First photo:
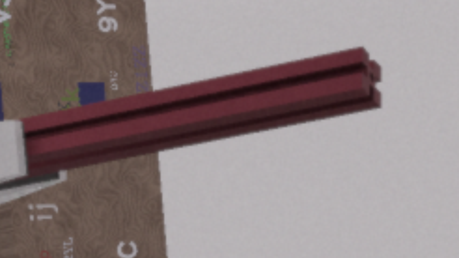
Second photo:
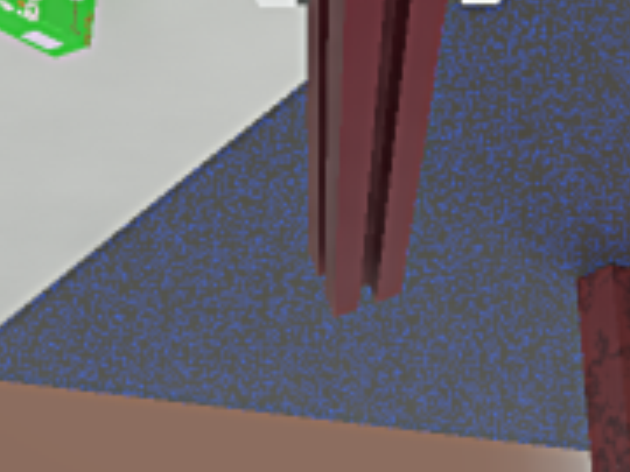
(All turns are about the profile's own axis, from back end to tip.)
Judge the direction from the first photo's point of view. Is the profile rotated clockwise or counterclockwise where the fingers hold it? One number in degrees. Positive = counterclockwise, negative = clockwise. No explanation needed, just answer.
-19
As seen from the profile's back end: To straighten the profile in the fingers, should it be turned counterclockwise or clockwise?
Clockwise
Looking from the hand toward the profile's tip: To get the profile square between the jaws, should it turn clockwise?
Yes
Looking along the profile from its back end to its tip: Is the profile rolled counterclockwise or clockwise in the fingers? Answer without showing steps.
Counterclockwise
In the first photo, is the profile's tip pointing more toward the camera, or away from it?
Toward
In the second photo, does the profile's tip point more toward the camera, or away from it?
Away
